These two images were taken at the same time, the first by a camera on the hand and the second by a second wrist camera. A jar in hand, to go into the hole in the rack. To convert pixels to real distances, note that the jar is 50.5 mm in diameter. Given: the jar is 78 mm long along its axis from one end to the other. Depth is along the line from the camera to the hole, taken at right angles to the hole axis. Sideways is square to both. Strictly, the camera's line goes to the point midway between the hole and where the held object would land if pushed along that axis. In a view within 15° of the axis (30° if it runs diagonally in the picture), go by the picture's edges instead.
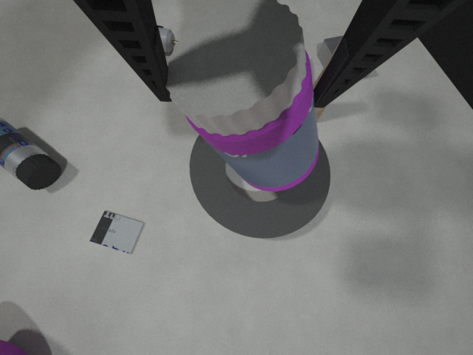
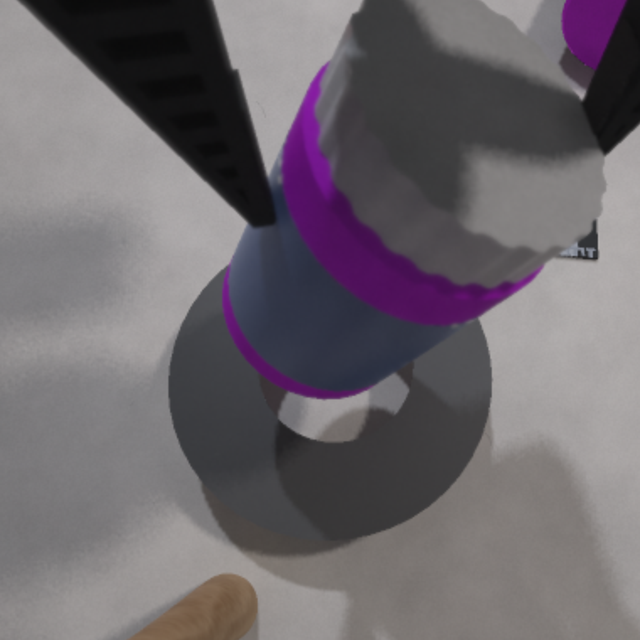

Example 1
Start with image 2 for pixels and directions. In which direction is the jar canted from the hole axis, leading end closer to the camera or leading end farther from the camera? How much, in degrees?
0 deg
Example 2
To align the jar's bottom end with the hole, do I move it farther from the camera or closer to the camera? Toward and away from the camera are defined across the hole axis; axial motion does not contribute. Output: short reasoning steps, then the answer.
Image 2: leading end at (317, 310), hole at (336, 364)
Image 1: leading end at (275, 152), hole at (259, 168)
Let g be the gap along the axis, d the offset away from image 2's camera, and s the offset to the right in image 2
s ≈ -2.5 mm
In image 2 it looks 15.2 mm out along the axis: 0.25 g + 0.97 d + 0.03 s = 15.2
In image 1 it looks 12.6 mm out along the axis: 0.41 g - 0.84 d - 0.35 s = 12.6
Solving: g = 39.8 mm, d = 5.5 mm
So: Closer
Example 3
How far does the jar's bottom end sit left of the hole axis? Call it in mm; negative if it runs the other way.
2.5
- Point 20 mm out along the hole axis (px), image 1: (264, 157)
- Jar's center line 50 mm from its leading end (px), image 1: (251, 103)
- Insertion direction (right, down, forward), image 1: [-0.08, 0.34, 0.94]
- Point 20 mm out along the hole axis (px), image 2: (334, 348)
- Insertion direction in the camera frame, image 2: [-0.09, 0.27, 0.96]
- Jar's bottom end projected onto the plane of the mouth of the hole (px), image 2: (326, 351)
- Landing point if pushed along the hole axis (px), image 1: (263, 175)
